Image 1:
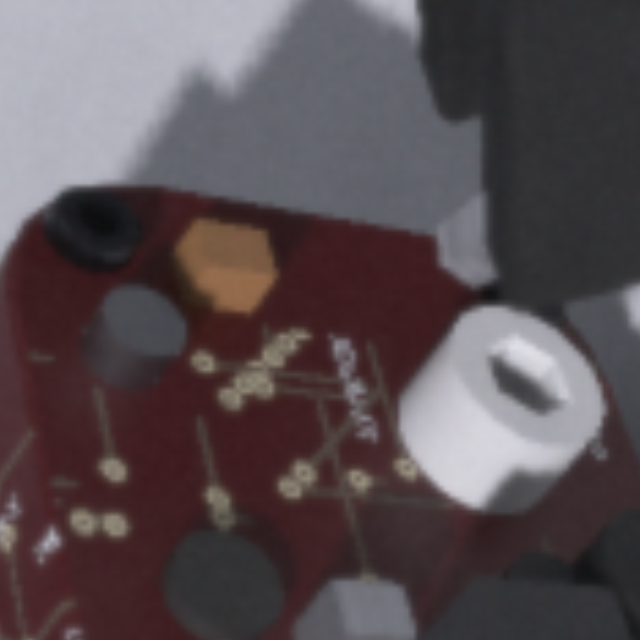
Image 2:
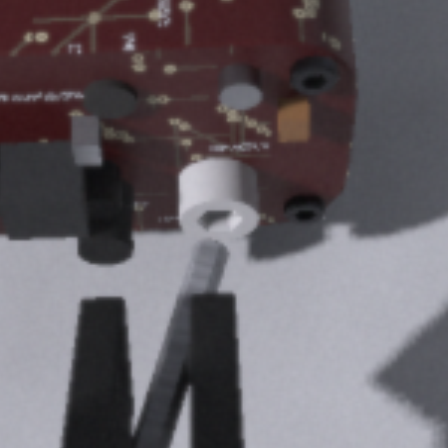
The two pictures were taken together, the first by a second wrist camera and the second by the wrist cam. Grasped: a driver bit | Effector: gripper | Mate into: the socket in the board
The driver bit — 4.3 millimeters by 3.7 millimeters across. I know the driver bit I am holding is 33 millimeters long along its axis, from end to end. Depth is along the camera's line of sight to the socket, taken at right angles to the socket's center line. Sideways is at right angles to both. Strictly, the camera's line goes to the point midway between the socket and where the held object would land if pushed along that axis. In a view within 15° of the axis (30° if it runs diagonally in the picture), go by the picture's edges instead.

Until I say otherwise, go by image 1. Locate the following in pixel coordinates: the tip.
(466, 252)
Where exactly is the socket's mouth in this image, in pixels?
(528, 375)
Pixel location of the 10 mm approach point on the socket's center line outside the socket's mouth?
(621, 261)
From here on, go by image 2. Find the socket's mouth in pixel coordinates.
(219, 221)
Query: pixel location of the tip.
(212, 246)
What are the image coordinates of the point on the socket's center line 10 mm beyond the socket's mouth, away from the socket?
(222, 290)
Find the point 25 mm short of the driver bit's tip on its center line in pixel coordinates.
(153, 436)
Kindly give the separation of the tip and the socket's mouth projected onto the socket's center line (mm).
9.5 mm
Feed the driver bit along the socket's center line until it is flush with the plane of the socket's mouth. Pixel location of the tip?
(209, 178)
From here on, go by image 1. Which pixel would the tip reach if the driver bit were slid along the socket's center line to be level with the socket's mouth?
(379, 366)
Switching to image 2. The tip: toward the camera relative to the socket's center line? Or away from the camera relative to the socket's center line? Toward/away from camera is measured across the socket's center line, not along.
toward
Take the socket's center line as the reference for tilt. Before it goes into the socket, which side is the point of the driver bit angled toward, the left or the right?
It's angled toward the right.
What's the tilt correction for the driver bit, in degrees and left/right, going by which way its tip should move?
17° left
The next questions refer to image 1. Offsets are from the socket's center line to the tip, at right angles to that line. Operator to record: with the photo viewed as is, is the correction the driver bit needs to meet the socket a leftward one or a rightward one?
Rightward
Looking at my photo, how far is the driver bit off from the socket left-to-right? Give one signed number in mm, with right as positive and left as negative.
-6.8 mm
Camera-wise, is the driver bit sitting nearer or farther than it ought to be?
nearer
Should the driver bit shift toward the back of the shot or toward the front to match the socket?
Toward the back
